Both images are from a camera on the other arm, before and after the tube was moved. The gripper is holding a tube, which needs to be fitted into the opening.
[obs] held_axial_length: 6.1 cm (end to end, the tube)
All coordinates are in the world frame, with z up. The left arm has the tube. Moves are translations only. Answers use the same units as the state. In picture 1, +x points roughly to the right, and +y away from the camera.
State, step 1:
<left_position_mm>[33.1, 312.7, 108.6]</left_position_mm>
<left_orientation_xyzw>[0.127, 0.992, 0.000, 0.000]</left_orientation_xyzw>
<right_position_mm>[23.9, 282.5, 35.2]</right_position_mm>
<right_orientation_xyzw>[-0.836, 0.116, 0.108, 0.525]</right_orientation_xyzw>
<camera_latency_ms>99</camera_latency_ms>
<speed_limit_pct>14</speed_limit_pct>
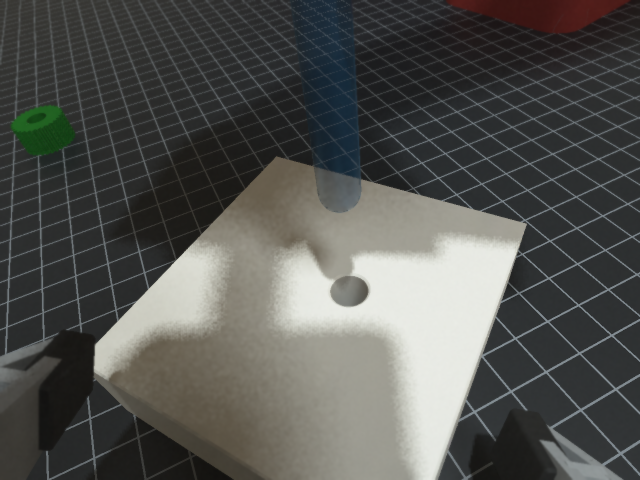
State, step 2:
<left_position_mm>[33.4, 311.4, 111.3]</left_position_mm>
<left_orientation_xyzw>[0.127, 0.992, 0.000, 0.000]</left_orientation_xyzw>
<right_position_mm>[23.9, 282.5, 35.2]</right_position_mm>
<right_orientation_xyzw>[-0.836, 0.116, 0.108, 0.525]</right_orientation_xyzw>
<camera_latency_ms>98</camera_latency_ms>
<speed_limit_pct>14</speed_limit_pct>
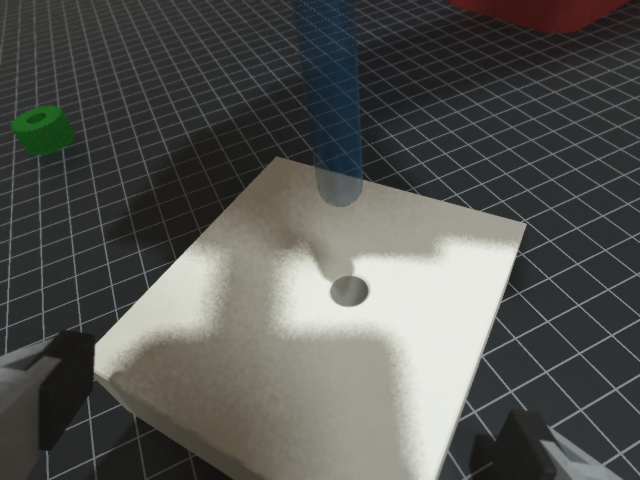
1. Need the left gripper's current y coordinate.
311.4
